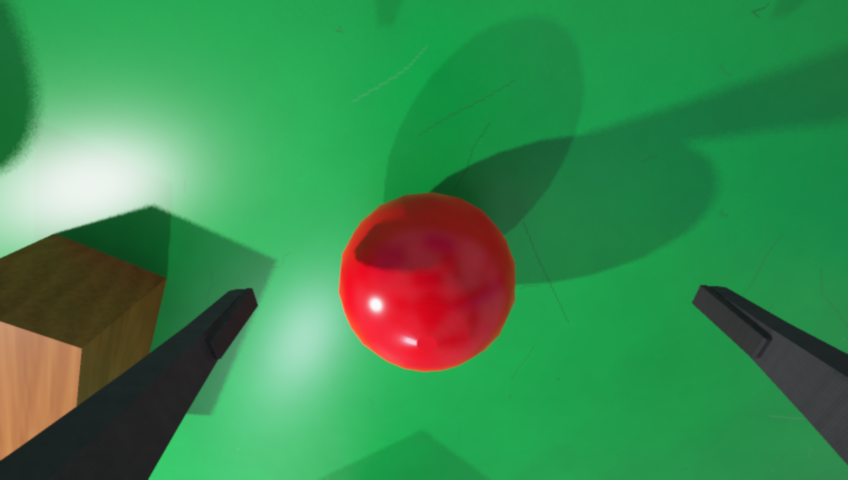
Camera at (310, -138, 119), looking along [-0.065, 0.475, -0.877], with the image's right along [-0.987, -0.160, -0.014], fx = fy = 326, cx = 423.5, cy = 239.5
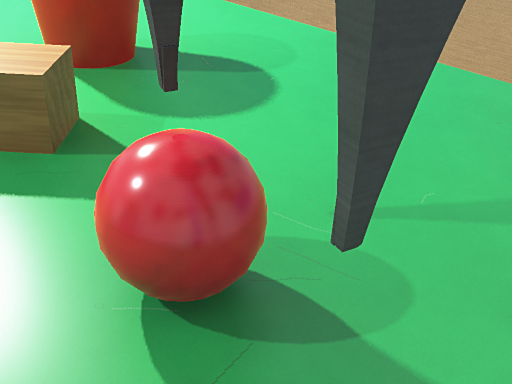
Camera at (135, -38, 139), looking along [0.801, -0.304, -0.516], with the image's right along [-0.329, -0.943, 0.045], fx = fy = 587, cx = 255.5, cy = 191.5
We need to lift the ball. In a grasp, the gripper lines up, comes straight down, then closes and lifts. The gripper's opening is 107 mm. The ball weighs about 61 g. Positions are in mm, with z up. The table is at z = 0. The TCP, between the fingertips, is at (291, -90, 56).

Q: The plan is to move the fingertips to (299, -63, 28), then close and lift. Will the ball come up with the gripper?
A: Yes

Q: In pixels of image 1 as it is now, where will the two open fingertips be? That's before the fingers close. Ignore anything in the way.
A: (275, 306) and (575, 304)

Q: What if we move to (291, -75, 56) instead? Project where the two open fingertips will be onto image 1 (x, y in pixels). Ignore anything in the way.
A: (260, 340) and (662, 339)

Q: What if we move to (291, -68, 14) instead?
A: (310, 274) and (585, 272)

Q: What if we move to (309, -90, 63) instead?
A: (156, 306) and (641, 304)
